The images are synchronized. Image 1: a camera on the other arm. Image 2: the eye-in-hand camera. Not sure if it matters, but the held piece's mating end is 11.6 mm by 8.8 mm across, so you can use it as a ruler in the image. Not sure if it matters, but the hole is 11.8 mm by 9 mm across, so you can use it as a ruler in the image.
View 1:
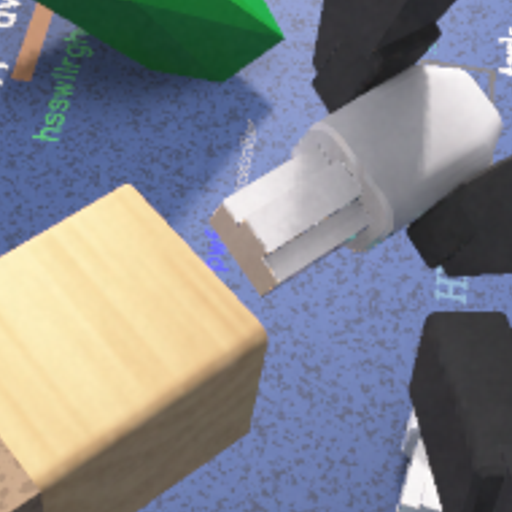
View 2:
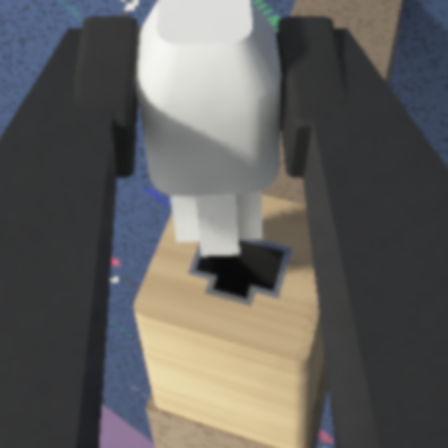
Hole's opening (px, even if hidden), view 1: [188, 312]
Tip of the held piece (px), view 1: [241, 250]
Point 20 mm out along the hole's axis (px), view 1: [317, 229]
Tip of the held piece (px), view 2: [218, 220]
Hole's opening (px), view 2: [240, 260]
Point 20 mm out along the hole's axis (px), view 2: [235, 174]
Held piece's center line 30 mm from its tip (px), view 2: [207, 64]
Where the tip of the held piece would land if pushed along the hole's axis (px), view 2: [221, 261]
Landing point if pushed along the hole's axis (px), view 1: [174, 293]
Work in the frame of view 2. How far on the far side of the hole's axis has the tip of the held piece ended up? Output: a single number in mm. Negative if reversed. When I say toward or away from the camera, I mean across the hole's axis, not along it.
0
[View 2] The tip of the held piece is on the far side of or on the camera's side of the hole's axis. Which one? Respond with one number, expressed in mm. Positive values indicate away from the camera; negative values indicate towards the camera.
0
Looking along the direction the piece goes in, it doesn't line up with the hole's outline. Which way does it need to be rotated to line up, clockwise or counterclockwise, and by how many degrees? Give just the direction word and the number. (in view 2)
clockwise 19
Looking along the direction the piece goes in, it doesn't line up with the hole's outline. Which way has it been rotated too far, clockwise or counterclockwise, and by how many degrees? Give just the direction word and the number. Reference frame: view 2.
counterclockwise 19
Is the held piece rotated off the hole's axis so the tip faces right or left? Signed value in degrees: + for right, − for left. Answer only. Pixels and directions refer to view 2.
0
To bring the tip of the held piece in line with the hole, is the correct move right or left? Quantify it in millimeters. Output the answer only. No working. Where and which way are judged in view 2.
Right, 3 mm
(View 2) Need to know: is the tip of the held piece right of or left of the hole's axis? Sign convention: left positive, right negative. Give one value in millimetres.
3
